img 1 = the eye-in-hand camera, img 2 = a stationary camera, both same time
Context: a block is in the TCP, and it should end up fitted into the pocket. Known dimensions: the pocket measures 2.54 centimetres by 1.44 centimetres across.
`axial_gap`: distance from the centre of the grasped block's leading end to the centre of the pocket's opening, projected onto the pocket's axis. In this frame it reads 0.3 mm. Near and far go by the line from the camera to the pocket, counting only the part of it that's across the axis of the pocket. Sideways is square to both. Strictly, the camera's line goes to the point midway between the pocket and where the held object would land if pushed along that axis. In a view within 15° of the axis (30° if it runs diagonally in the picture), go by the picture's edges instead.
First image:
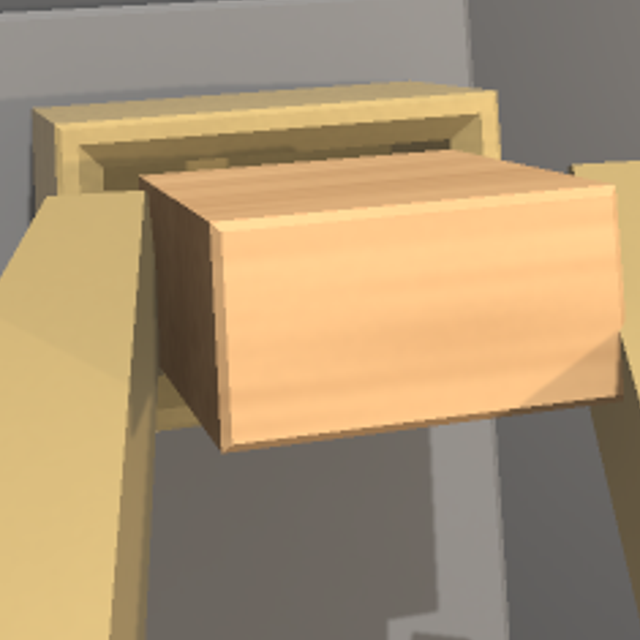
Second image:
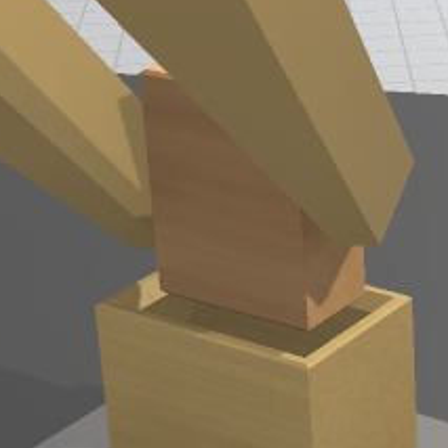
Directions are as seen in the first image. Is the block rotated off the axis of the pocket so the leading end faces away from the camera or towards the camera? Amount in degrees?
1° away

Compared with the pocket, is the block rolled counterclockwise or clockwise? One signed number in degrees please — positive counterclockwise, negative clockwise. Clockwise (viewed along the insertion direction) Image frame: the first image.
0
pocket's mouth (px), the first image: (293, 259)
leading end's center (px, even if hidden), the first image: (302, 245)
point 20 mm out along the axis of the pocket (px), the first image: (374, 309)
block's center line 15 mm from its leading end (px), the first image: (359, 276)
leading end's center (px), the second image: (262, 295)
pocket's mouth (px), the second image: (253, 299)
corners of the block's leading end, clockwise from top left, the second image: (166, 293), (220, 262), (360, 298), (307, 331)
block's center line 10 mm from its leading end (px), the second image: (257, 219)
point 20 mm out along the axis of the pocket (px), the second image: (242, 145)
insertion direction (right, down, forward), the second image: [0.02, 0.92, 0.39]
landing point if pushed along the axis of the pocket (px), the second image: (262, 297)
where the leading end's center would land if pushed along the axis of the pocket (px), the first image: (301, 244)
